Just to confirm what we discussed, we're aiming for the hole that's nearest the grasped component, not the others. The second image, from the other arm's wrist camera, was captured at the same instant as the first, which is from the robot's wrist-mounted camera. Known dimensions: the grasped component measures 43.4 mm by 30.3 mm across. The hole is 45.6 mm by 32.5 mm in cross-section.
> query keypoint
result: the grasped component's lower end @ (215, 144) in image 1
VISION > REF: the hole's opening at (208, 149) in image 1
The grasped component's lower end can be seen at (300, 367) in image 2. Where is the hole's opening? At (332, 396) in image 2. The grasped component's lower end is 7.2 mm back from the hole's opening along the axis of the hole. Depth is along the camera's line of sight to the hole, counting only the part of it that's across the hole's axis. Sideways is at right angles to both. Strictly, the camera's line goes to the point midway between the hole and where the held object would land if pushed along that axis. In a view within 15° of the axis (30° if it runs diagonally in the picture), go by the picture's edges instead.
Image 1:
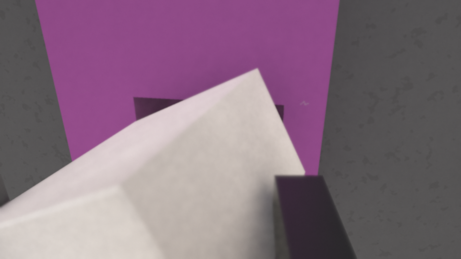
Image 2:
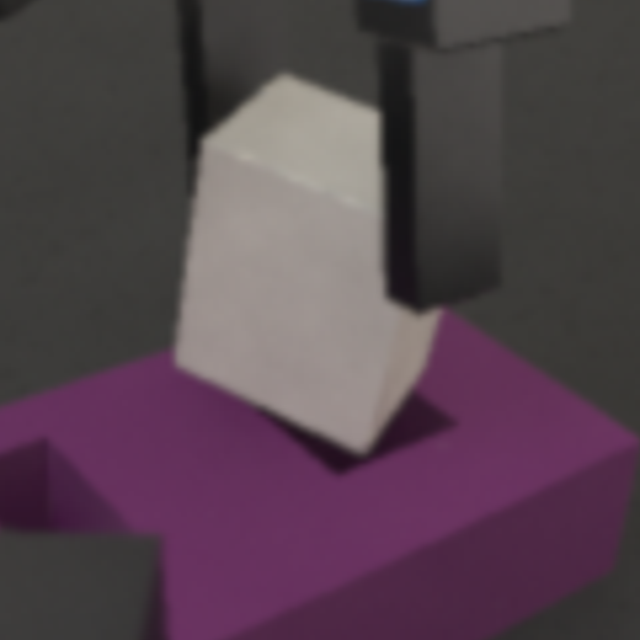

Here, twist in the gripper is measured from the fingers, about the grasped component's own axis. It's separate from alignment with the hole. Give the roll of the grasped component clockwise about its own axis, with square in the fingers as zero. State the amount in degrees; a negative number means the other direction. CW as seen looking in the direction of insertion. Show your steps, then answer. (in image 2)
Across its leading end, its midline runs from (213, 327) to (391, 409)
Square in the fingers, that would run from (245, 307) to (360, 432)
So it's rolled about 28° counterclockwise
=> -28

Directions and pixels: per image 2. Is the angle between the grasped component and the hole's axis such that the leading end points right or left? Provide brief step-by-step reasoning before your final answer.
Leading end at (300, 367)
50 mm back along its center line: (341, 172)
If it were straight, that would be at (310, 148)
The difference has a component of 31.9 px right
At about 5.31 px/mm, that's 31.9 / 5.31 = 6.0 mm
Its tail end leans asin(6.0 / 50) = 7° that way, so its leading end points left
=> left

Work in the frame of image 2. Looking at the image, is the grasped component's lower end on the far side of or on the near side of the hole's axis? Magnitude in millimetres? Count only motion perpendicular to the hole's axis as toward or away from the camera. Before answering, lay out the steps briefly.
Image 2: leading end at (300, 367), hole at (332, 396)
Image 1: leading end at (215, 144), hole at (208, 149)
Let g be the gap along the axis, d the offset away from image 2's camera, and s the offset to the right in image 2
s ≈ -7.0 mm
In image 2 it looks 5.5 mm out along the axis: 0.83 g + 0.56 d + 0.01 s = 5.5
In image 1 it looks 1.2 mm across the axis (right is positive): 0.96 d - 0.26 s = 1.2
Solving: g = 7.1 mm, d = -0.6 mm
=> near side, 0.6 mm

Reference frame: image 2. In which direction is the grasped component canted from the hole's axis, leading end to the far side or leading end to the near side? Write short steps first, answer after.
If it were straight, the grasped component would be seen about 57° from end-on
It's seen about 48° from end-on
Its tail end leans 57 - 48 = 9° to the near side, so its leading end points to the far side
=> far side

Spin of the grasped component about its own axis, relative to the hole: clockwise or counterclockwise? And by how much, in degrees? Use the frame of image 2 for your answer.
counterclockwise, 28 degrees

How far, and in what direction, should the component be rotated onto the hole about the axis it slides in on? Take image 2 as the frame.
28 degrees clockwise
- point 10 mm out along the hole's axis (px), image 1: (200, 165)
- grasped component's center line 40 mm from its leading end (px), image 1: (133, 232)
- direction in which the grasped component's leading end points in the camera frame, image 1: [0.36, -0.40, 0.84]
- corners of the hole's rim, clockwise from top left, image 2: (209, 369), (328, 327), (460, 424), (336, 477)
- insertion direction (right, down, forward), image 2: [-0.05, 0.84, 0.55]
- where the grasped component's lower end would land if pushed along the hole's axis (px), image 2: (299, 396)
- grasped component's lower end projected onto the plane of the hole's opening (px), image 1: (219, 133)

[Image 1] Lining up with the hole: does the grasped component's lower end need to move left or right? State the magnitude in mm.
left, 1.3 mm

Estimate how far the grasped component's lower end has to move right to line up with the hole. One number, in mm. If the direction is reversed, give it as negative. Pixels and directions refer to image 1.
-1.3
